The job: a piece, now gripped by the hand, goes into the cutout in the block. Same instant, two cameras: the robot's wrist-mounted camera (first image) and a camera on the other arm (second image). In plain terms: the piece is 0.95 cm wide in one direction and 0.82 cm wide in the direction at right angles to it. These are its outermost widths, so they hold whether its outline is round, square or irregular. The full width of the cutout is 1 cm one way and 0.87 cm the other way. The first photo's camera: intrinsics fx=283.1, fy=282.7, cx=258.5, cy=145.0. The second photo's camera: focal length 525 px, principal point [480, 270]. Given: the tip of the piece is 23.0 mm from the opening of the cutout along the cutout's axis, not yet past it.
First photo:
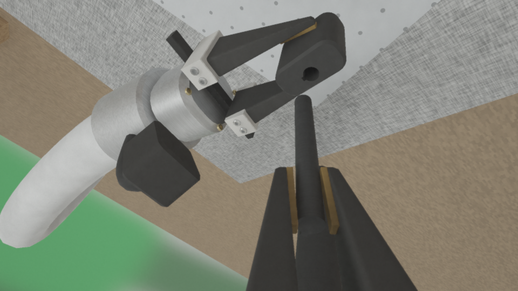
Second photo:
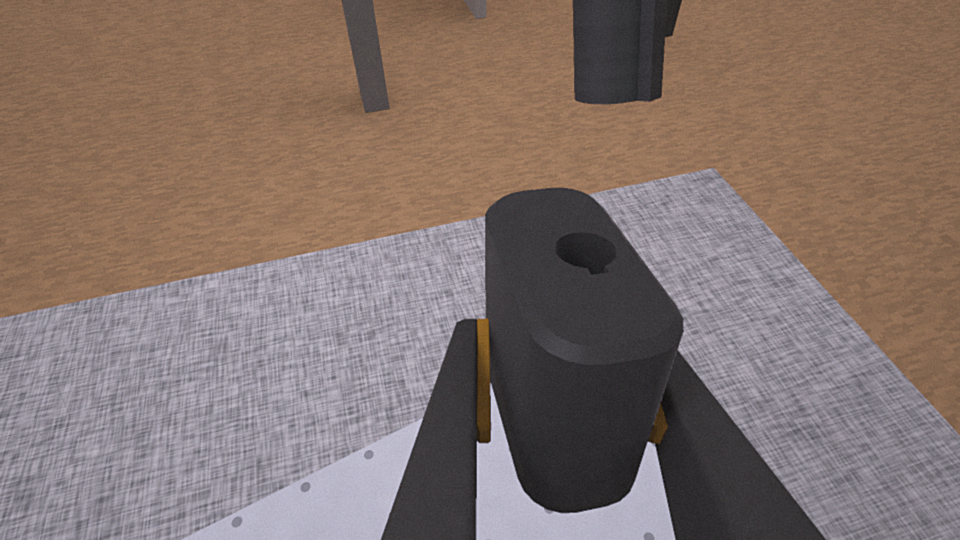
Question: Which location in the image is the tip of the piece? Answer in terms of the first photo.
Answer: [303, 102]

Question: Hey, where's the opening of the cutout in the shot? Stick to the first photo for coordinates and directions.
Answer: [311, 74]

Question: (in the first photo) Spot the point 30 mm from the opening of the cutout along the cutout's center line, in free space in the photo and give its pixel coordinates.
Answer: [307, 109]

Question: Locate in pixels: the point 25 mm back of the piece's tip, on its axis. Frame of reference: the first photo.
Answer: [304, 131]

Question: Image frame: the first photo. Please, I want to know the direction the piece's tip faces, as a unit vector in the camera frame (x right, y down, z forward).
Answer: [0.09, -0.60, 0.79]

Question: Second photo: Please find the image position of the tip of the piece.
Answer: [612, 95]

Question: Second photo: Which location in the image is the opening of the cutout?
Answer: [585, 249]

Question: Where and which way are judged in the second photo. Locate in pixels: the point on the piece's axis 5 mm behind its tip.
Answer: [612, 47]

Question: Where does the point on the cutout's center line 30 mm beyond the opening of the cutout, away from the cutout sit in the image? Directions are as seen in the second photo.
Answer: [618, 21]

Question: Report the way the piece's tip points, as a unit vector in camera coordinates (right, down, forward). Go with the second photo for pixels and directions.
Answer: [0.11, 0.87, 0.48]

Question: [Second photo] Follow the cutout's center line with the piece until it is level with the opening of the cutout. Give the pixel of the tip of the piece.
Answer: [587, 261]

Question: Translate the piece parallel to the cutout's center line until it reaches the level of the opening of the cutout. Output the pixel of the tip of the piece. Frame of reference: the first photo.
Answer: [306, 75]

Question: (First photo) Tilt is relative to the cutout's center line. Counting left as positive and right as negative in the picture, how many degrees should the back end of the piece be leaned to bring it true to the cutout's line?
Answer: 5°

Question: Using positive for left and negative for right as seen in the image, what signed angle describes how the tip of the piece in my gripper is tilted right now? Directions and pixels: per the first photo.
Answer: 5°

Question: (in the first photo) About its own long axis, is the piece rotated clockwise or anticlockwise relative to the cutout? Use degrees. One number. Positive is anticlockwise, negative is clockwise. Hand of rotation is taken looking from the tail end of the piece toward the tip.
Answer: 30

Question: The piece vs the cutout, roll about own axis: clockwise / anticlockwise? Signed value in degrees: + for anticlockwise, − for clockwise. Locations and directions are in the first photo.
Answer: 30

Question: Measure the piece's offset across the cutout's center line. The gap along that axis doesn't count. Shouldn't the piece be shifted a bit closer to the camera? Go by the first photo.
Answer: Yes

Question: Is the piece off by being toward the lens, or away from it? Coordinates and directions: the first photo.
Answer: Away from the lens, 1 mm.

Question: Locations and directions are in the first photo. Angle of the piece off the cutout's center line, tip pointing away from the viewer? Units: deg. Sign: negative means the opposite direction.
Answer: 9

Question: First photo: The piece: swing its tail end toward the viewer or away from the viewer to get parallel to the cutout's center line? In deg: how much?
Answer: away, 9°
